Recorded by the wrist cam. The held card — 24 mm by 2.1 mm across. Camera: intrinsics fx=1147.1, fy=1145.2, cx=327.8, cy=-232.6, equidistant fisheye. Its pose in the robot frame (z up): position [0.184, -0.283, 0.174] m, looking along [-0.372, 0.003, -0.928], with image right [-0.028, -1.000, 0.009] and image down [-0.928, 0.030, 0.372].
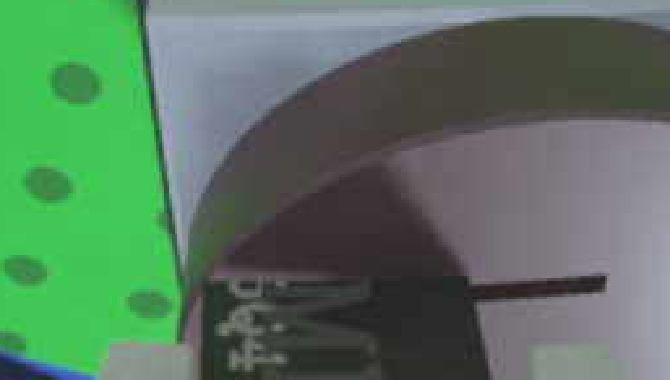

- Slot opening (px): (476, 293)
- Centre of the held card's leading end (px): (336, 286)
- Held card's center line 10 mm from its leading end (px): (344, 370)
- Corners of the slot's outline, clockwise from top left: (343, 290), (608, 273), (604, 292), (344, 308)
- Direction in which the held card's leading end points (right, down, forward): [-0.06, -0.36, 0.93]
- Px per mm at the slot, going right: 10.8
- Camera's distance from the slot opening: 11.0 cm
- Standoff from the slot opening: 0.7 mm
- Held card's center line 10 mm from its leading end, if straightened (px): (338, 371)

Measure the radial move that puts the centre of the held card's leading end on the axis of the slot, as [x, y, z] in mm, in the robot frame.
[-2.7, -12.9, 0.0]

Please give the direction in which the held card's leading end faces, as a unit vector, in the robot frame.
[-0.01, 0.05, -1.00]

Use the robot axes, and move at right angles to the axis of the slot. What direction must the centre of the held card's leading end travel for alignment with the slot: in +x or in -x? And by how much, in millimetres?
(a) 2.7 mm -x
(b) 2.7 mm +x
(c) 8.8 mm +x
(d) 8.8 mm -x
a

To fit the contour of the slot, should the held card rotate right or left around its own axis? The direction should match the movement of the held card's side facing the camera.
Left

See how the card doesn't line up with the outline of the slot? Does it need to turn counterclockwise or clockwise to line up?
counterclockwise

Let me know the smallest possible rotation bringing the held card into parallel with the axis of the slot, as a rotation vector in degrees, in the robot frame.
[-3, 0, 0]

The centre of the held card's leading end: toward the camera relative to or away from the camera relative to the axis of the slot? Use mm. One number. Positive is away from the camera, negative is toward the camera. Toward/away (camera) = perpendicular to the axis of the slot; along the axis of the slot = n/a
-3.6

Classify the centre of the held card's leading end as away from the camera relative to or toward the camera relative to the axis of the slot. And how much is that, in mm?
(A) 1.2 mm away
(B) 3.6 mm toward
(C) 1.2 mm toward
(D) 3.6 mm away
B

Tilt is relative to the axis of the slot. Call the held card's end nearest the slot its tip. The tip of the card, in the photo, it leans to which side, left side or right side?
left

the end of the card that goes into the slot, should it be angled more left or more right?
right
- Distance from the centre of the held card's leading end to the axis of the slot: 13.2 mm
